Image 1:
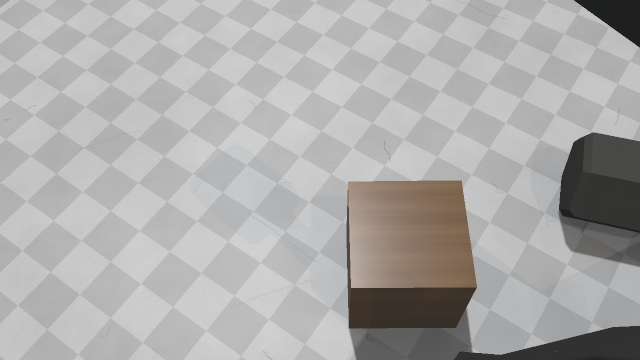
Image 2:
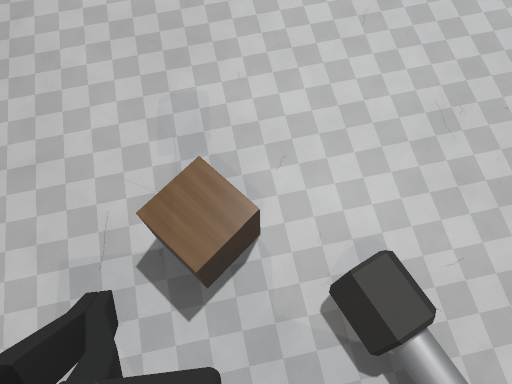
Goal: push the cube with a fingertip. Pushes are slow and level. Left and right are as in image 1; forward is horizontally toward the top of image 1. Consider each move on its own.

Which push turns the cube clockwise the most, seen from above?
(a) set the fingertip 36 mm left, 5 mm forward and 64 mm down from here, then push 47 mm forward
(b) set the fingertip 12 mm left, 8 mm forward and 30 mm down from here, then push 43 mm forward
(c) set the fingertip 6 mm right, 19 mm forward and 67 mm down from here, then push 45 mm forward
(a)
